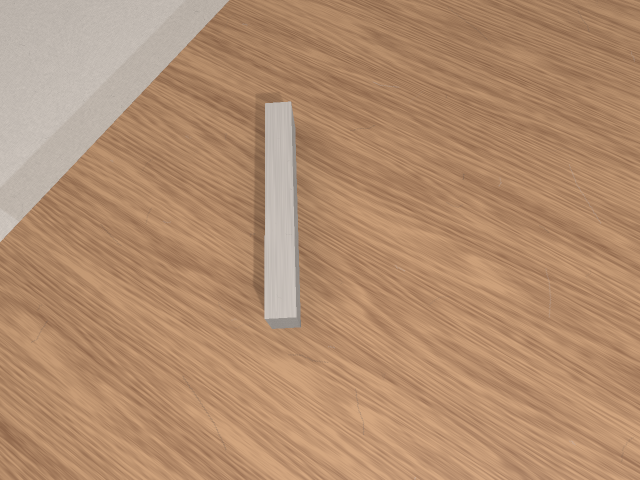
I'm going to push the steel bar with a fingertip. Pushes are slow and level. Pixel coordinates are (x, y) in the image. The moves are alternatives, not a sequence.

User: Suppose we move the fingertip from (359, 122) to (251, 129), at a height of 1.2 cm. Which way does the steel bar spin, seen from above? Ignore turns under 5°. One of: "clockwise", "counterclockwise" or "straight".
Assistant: counterclockwise

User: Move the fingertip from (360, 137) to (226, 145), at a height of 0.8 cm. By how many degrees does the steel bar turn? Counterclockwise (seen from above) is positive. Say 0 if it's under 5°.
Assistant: 37

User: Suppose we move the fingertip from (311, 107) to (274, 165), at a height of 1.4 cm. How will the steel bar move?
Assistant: It slides, and turns counterclockwise by about 15° (seen from above).

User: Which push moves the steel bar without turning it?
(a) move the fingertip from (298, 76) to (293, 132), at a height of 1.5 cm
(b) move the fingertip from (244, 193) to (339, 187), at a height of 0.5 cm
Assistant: (a)

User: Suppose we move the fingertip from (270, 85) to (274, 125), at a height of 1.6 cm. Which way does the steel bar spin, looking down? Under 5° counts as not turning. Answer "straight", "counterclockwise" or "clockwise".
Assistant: straight

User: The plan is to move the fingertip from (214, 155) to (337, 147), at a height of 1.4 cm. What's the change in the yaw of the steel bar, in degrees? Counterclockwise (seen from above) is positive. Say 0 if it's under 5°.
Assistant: -38

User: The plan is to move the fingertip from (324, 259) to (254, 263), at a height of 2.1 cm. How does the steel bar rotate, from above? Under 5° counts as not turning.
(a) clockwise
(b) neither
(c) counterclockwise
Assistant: a

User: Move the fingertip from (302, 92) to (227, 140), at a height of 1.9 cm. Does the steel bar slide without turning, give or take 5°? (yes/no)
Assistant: no

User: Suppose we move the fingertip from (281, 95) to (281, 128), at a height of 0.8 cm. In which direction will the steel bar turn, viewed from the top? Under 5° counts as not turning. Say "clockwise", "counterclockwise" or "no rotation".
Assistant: no rotation
